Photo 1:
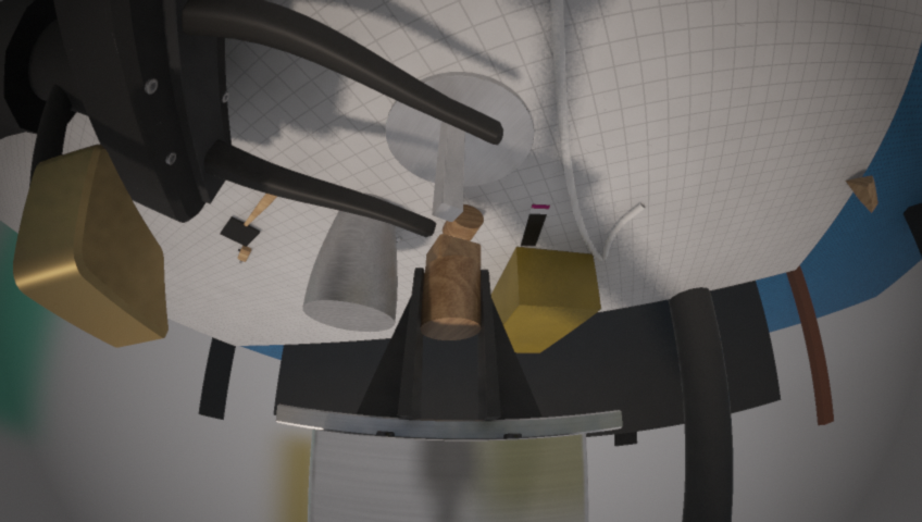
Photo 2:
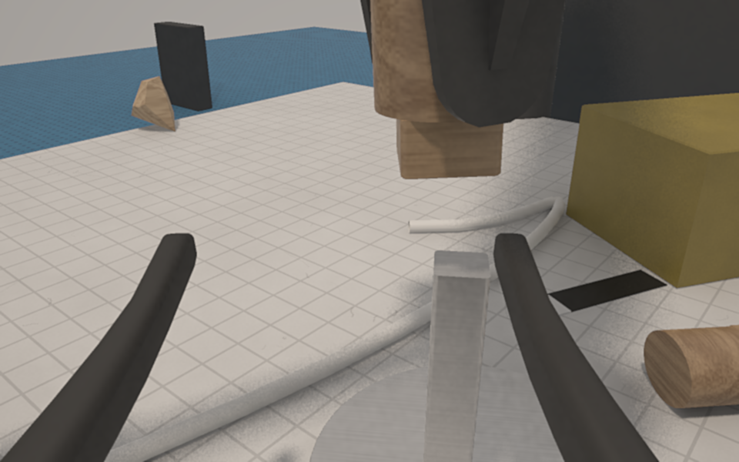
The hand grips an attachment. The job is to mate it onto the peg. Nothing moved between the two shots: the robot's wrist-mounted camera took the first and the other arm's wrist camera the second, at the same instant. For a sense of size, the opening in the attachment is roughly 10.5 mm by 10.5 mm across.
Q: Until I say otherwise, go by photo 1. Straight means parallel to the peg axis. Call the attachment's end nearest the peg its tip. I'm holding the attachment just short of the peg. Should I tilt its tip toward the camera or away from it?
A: Toward the camera.
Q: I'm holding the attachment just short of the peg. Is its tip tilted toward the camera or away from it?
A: Away from the camera.
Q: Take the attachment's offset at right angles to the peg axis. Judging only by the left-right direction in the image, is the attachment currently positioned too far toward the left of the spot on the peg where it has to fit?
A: No
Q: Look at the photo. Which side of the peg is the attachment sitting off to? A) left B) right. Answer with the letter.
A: B
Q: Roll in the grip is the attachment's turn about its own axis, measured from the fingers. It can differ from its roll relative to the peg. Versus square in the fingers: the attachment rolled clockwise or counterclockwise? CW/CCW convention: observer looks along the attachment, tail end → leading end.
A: clockwise
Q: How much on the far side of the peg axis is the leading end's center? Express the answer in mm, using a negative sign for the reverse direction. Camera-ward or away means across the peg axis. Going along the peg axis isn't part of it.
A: -2.8
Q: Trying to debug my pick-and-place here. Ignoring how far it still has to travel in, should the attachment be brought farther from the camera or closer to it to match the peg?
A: Farther
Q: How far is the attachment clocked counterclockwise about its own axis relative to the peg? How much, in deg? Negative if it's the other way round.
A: 7
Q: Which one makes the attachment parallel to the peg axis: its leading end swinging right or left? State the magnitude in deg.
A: 0°
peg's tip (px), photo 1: (447, 212)
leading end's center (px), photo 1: (452, 249)
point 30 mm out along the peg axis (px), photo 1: (443, 280)
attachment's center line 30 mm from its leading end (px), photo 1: (450, 327)
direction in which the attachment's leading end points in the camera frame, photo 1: [0.02, -0.86, 0.51]
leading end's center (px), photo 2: (445, 161)
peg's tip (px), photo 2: (461, 263)
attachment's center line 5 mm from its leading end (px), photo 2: (446, 133)
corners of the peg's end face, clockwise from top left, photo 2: (434, 249), (487, 252), (491, 278), (433, 275)
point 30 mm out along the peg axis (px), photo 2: (474, 95)
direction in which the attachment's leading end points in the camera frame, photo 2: [0.04, 0.90, 0.43]
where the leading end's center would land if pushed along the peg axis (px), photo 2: (439, 259)
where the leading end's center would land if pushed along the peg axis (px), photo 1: (454, 209)
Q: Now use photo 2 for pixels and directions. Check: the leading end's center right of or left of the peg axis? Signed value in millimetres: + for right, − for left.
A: -3.9
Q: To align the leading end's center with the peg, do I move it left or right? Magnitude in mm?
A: right, 3.9 mm
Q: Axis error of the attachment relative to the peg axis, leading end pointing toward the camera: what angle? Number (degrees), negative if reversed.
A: -1
